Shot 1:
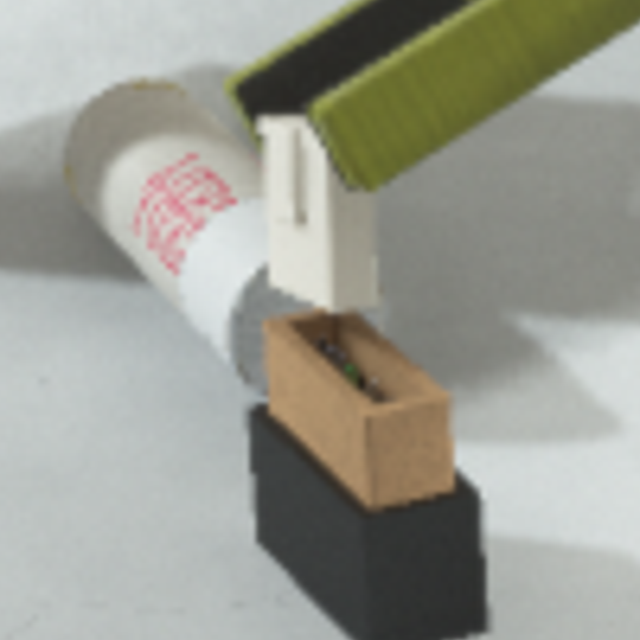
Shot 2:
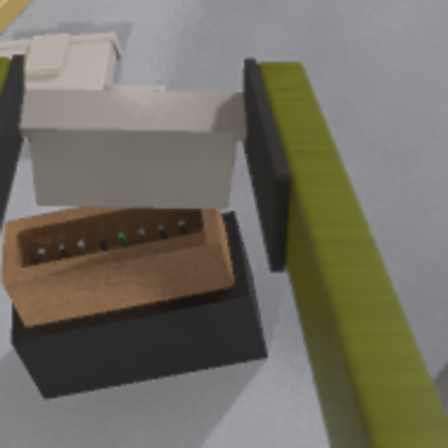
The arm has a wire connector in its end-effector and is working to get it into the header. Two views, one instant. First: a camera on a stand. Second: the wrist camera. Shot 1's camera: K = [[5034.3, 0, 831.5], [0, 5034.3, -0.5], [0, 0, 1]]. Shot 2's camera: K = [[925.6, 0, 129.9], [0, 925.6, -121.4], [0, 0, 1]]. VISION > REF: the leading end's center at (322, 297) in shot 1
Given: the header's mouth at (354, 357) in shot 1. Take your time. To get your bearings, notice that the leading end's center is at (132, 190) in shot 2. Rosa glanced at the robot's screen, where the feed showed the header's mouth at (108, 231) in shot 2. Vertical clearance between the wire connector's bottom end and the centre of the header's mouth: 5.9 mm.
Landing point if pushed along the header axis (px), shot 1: (325, 345)

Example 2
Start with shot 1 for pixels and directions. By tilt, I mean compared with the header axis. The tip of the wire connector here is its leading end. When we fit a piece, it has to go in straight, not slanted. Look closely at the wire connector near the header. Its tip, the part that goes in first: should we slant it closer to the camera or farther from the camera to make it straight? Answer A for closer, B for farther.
B

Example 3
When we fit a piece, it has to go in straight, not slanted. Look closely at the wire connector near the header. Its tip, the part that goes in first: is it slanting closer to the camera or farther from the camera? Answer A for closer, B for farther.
A
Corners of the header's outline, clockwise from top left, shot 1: (284, 322), (335, 311), (427, 394), (375, 406)
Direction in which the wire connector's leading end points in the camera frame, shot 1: [0.02, 1.00, 0.07]

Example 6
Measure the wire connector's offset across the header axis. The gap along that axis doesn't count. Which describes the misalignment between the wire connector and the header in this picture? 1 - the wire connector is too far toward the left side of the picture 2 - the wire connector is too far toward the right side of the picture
1

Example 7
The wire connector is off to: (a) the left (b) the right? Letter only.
a
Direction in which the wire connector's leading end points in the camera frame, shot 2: [-0.01, 0.75, 0.66]
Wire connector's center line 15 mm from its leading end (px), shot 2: (133, 130)

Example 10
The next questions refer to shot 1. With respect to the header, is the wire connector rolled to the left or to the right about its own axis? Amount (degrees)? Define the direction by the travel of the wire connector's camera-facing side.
Left, 5°
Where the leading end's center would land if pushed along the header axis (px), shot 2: (141, 215)
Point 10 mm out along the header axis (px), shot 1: (349, 276)

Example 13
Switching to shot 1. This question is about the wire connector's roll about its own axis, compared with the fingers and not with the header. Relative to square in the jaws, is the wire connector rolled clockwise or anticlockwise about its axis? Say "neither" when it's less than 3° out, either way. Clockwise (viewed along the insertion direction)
neither
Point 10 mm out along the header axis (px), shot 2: (90, 189)

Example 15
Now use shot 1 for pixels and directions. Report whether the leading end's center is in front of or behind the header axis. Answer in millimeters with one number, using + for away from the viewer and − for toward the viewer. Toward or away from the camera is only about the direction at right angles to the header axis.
4
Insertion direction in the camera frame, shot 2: [0.23, 0.80, 0.56]
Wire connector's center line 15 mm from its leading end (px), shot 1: (318, 166)
